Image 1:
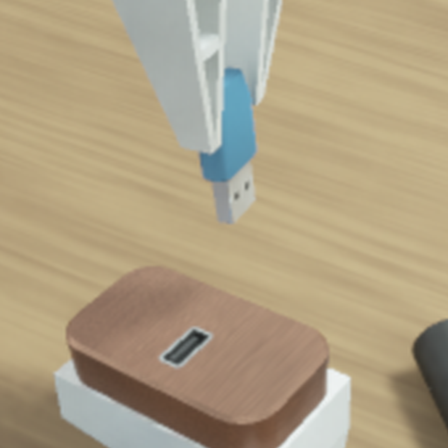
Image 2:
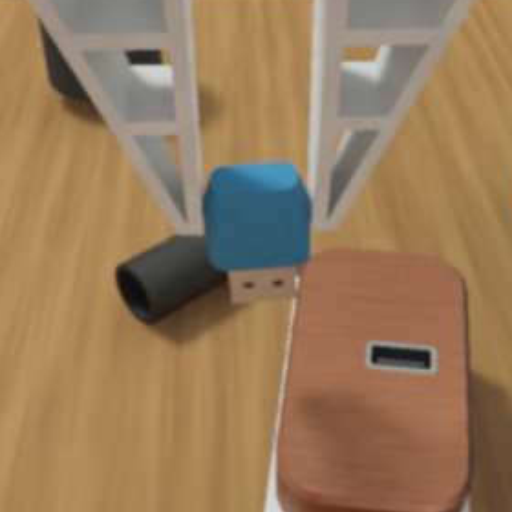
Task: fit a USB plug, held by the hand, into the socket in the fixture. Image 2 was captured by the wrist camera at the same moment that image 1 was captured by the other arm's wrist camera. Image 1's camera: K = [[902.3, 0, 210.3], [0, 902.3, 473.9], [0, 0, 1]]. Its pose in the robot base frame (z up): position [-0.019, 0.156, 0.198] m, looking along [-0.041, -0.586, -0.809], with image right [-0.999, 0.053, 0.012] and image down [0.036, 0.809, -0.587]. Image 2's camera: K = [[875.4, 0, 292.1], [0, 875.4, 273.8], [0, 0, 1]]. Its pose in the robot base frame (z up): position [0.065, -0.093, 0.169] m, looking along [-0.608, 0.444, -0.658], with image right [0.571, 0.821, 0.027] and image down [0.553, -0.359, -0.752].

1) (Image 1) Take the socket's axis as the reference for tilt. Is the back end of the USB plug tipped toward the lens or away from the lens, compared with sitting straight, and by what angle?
Away from the lens, 4.7°
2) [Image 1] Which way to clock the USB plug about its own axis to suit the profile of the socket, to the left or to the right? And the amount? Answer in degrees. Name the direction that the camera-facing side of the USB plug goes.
9.8° left
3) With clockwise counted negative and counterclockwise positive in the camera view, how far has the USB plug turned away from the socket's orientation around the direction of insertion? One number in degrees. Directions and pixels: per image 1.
+9.8°
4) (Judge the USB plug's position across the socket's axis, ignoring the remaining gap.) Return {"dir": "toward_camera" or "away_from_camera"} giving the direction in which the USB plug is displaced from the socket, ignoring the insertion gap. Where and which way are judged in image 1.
{"dir": "away_from_camera"}
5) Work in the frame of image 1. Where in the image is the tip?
[236, 211]
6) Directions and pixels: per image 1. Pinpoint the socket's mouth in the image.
[186, 347]
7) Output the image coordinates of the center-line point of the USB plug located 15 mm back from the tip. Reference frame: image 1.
[228, 153]
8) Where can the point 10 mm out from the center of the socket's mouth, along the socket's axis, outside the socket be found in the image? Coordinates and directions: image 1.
[181, 315]
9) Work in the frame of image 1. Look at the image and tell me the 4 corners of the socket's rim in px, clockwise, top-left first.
[161, 358], [194, 329], [210, 336], [178, 365]
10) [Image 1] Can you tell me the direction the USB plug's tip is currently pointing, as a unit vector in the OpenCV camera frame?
[0.14, 0.70, 0.70]
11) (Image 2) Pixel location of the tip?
[264, 292]
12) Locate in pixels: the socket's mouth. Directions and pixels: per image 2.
[401, 357]
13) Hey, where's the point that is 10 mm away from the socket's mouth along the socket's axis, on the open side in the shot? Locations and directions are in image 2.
[406, 327]
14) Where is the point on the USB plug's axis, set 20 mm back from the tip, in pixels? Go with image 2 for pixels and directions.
[258, 224]
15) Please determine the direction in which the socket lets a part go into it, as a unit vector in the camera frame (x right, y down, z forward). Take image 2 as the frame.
[-0.01, 0.66, 0.75]
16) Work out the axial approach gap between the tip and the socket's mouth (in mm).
21.3
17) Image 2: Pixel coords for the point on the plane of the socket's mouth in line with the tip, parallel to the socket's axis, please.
[265, 358]
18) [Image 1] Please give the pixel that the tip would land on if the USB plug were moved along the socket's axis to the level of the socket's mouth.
[242, 281]
